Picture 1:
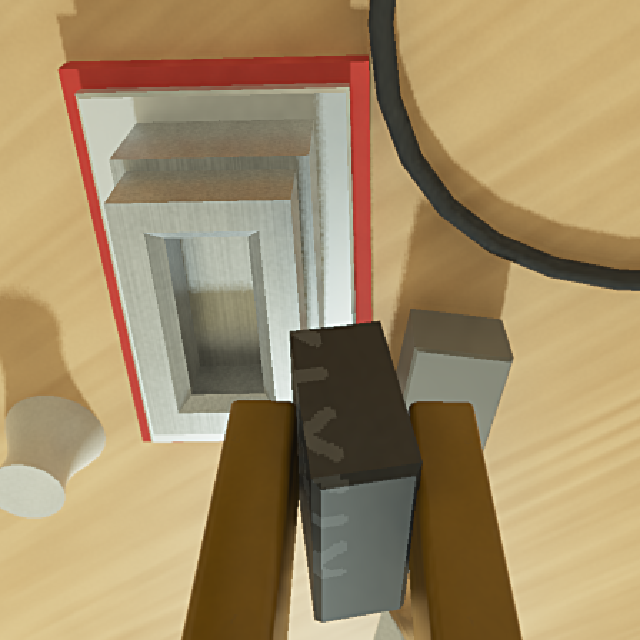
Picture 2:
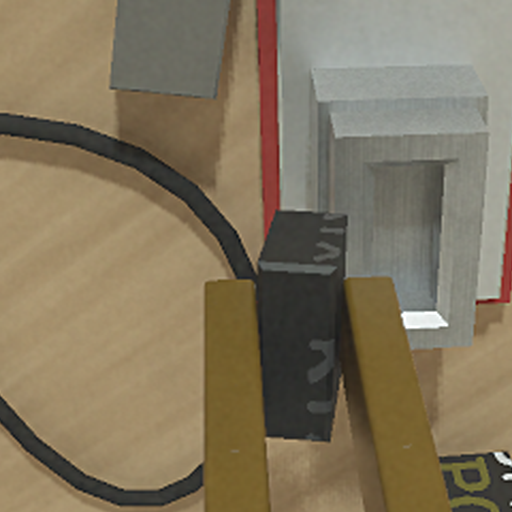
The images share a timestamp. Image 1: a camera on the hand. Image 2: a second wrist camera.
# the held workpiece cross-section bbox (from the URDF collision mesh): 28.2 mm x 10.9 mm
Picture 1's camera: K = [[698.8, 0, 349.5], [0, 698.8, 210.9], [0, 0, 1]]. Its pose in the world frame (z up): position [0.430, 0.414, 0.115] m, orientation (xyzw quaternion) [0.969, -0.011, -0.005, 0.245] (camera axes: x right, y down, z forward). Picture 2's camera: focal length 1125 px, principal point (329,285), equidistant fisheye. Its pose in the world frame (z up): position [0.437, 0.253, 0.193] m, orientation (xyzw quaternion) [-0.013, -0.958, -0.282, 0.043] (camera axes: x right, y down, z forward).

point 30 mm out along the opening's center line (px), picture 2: (438,352)
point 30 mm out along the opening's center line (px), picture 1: (168,499)
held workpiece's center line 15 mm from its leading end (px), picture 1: (354,504)
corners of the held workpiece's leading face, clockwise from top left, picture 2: (282,212), (342,216), (336,369), (279,365)
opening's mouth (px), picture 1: (215,329)

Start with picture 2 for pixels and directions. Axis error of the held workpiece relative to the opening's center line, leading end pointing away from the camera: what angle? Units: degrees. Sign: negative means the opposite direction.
9.5

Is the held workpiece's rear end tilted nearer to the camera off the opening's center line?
yes
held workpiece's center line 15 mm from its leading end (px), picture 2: (299,338)
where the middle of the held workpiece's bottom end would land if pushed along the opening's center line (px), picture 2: (303,248)
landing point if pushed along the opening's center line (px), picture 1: (335,332)

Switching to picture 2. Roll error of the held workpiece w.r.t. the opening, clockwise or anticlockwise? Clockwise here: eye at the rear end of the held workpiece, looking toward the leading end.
clockwise

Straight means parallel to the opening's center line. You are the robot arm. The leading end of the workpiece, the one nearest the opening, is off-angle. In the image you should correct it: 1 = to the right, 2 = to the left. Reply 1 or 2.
2

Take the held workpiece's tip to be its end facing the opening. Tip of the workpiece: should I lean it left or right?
Left.

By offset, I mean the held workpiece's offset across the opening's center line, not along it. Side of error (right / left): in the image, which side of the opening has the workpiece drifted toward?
Left

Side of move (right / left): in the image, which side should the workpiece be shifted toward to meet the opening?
Right
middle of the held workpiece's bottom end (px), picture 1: (333,399)
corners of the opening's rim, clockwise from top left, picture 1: (160,245), (245,243), (263,402), (189,403)
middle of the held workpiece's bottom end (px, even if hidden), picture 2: (310,293)

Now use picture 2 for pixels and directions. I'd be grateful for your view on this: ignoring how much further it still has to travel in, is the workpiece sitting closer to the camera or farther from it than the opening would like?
closer
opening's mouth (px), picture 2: (408,248)
